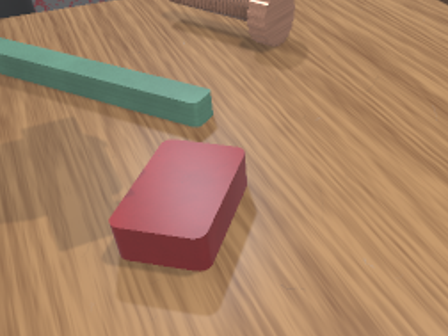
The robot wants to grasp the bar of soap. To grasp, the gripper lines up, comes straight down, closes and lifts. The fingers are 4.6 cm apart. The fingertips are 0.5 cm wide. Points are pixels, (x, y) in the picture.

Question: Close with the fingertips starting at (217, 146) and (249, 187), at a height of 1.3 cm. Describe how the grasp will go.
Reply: It slips out as the fingers close.
